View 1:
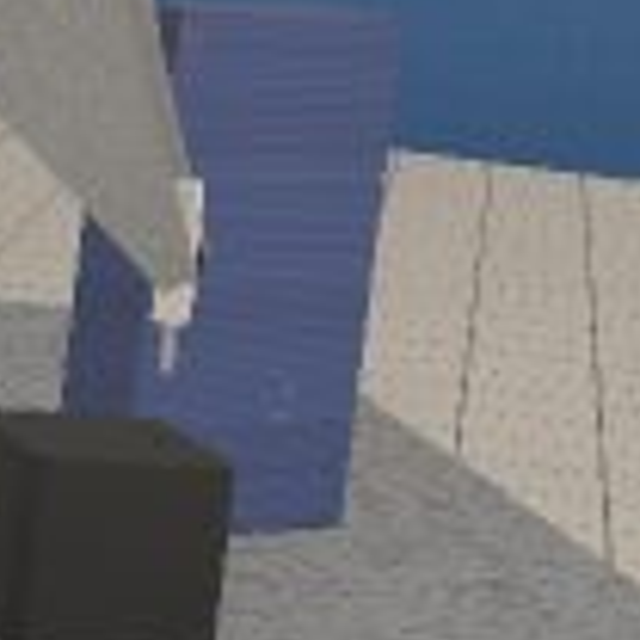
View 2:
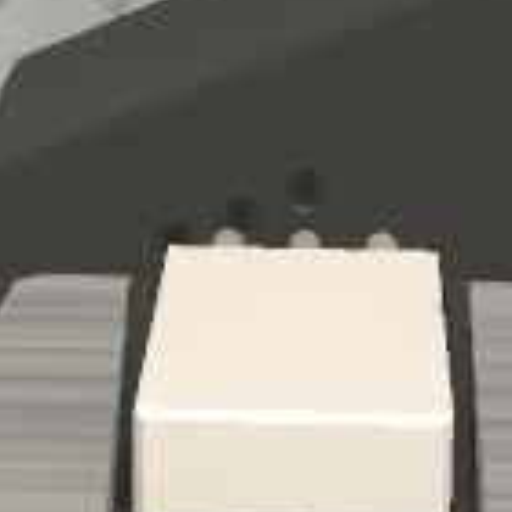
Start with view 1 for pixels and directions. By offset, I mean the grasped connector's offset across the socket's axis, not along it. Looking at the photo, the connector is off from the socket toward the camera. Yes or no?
Yes

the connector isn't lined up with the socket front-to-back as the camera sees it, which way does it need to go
back, away from the camera

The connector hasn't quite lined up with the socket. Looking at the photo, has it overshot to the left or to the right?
It has overshot to the right.
